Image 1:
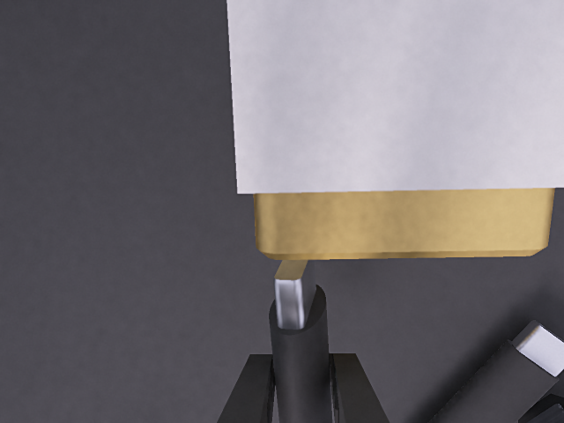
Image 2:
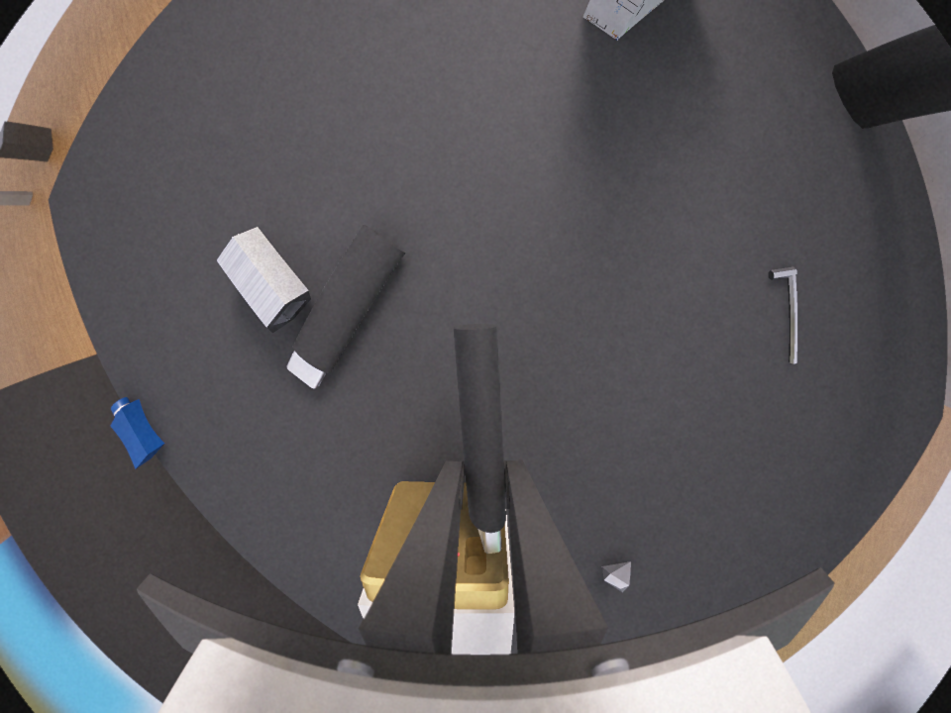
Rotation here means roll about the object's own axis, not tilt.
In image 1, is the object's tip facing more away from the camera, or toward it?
Toward

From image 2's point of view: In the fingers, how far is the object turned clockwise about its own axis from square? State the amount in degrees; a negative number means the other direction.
-11

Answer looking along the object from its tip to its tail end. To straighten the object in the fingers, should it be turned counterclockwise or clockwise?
Counterclockwise

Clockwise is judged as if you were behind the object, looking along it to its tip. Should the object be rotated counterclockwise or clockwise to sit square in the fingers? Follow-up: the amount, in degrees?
Clockwise, 11 degrees
